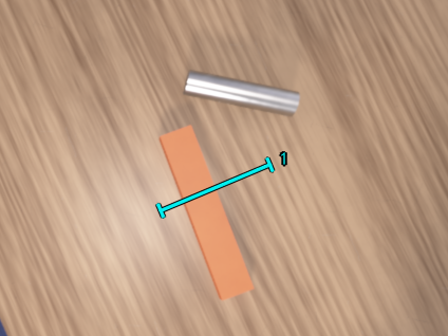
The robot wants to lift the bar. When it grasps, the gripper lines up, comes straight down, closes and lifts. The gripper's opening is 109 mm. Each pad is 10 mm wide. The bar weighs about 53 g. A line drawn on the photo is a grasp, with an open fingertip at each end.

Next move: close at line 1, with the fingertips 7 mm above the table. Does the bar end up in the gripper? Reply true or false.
true
